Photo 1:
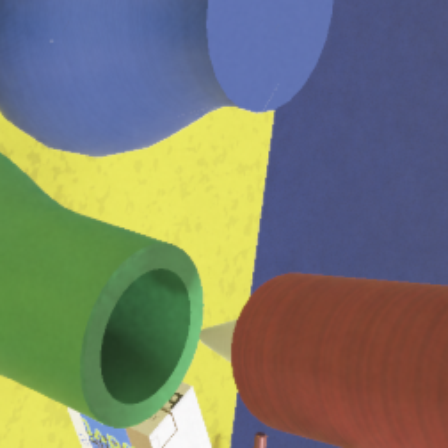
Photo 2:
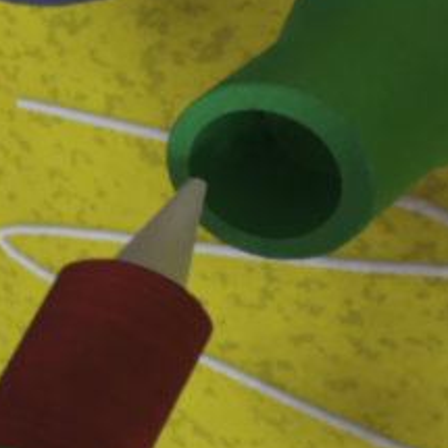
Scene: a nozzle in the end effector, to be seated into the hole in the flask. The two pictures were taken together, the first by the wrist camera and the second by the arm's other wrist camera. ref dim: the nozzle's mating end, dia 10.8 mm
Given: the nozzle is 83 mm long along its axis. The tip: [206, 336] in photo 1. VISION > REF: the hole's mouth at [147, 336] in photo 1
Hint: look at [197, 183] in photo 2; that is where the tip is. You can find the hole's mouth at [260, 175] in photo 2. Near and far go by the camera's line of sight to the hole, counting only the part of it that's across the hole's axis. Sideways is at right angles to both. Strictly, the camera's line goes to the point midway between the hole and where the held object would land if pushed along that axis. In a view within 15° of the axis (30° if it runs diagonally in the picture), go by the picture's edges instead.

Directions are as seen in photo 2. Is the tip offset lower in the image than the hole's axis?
no

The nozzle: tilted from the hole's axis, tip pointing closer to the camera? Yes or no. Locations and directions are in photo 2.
yes

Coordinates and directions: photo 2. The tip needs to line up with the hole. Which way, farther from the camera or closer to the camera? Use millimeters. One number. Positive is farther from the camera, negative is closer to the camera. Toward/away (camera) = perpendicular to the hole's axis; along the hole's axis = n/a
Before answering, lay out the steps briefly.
Photo 2: tip at [197, 183], hole at [260, 175]
Photo 1: tip at [206, 336], hole at [147, 336]
Let g be the gap along the axis, d the offset away from photo 2's camera, and s the offset downward in photo 2
s ≈ -4.1 mm
In photo 2 it looks 5.5 mm out along the axis: 0.63 g + 0.77 d + 0.02 s = 5.5
In photo 1 it looks 7.4 mm out along the axis: 0.81 g - 0.18 d - 0.56 s = 7.4
Solving: g = 6.7 mm, d = 1.8 mm
=> -1.8

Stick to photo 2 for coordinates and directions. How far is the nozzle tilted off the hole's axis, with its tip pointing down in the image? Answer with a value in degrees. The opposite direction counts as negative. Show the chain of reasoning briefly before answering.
Tip at [197, 183]
30 mm back along its center line: [94, 374]
If it were straight, that would be at [47, 298]
The difference has a component of 90.2 px down in the image
At about 8.71 px/mm, that's 90.2 / 8.71 = 10.4 mm
Its rear end leans asin(10.4 / 30) = 20° that way, so its tip points up in the image
=> -20
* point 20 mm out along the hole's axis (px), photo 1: [268, 385]
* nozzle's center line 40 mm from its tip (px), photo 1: [413, 372]
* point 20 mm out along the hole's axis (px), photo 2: [167, 250]
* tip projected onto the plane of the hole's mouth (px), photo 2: [227, 160]
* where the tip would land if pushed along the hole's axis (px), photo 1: [168, 321]

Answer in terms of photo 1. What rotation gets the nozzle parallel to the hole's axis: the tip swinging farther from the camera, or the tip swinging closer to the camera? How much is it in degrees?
closer, 23 deg

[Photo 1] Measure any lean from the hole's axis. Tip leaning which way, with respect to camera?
Away from the camera.

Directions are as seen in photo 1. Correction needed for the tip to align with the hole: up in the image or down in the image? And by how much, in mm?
down, 2.9 mm

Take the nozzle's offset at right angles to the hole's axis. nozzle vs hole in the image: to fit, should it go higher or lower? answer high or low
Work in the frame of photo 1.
low
